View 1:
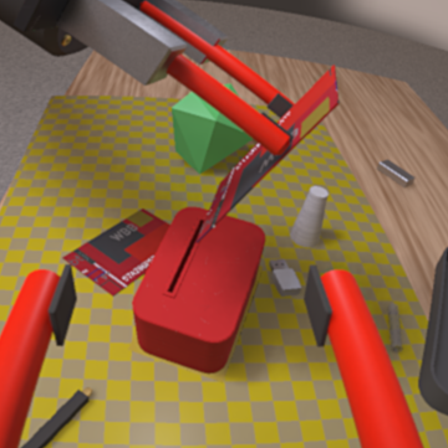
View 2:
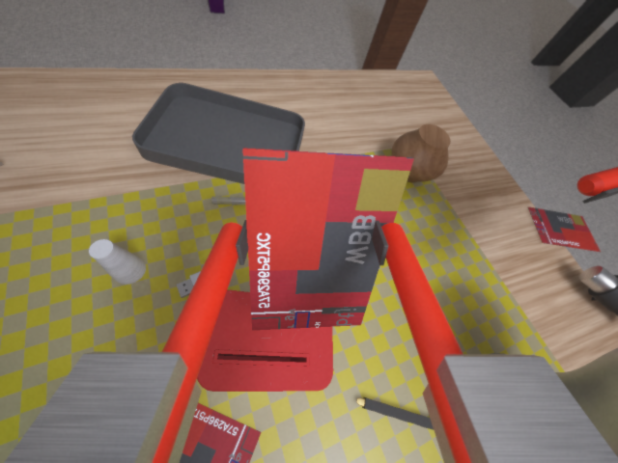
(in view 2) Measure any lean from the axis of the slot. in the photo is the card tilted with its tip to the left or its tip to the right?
right
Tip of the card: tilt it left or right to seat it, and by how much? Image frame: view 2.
Left by 14°
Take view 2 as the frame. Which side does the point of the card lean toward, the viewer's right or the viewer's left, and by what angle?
The viewer's right, 14°
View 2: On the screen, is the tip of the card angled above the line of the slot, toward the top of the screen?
No
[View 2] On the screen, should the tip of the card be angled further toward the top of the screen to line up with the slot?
Yes
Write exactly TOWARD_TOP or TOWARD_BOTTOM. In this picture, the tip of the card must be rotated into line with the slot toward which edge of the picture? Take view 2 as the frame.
TOWARD_TOP
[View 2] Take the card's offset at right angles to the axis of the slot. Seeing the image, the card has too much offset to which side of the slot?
The right
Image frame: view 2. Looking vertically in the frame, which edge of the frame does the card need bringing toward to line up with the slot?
The bottom edge
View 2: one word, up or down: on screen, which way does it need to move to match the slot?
down
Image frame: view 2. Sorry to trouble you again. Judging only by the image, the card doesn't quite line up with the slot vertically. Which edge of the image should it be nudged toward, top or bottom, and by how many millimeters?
Bottom, 12.9 mm
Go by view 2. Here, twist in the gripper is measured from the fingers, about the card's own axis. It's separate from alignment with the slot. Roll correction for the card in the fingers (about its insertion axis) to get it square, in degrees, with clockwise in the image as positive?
7°
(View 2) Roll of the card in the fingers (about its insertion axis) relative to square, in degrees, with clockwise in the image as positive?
-7°
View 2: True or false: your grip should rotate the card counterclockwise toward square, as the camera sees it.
False
